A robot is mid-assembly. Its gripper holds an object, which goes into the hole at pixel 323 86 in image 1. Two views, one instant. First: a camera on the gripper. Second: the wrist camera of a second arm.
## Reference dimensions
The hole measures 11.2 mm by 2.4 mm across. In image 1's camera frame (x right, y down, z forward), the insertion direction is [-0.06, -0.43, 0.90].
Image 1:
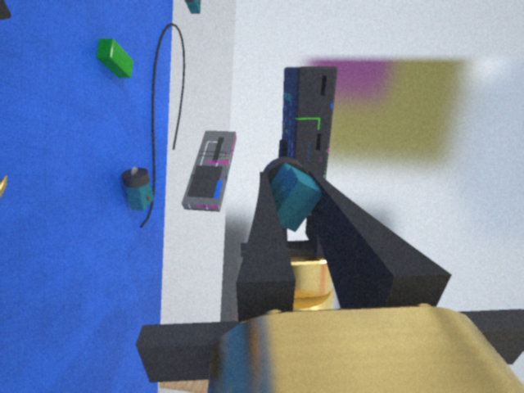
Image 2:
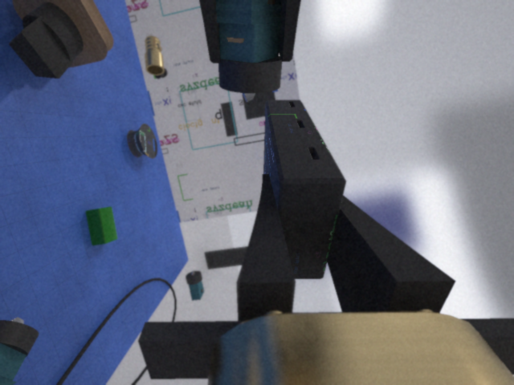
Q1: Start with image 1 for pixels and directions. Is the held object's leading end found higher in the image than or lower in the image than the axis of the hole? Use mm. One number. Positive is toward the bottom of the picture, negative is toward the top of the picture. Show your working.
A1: Tip at (281, 174), hole at (323, 86)
Gap along the axis ≈ 16.0 mm
Pushed straight in, it lands at (277, 165)
Its miss has a component of 78.8 px toward the bottom of the picture
Scale that way ≈ 1.62 px/mm
Offset = 78.8 / 1.62 = 48.6 mm
Answer: +48.6
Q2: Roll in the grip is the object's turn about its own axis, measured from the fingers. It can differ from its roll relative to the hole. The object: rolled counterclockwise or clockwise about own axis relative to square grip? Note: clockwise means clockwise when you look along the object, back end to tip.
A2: clockwise
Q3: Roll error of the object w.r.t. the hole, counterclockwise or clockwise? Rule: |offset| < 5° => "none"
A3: clockwise
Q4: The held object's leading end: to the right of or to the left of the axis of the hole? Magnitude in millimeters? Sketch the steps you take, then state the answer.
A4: Tip at (281, 174), hole at (323, 86)
Gap along the axis ≈ 16.0 mm
Pushed straight in, it lands at (277, 165)
Its miss has a component of 40.3 px left
Scale that way ≈ 1.58 px/mm
Offset = 40.3 / 1.58 = 25.5 mm
Answer: 25.5 mm left
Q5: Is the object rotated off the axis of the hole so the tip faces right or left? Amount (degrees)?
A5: 1° left
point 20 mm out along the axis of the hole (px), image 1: (334, 88)
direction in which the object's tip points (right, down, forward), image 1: [-0.08, -0.43, 0.90]
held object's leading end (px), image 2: (249, 100)
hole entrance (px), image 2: (291, 104)
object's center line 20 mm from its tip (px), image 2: (250, 47)
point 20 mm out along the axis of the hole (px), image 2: (294, 68)
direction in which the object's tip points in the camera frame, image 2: [-0.02, 0.82, 0.57]
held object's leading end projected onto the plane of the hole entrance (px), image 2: (249, 135)
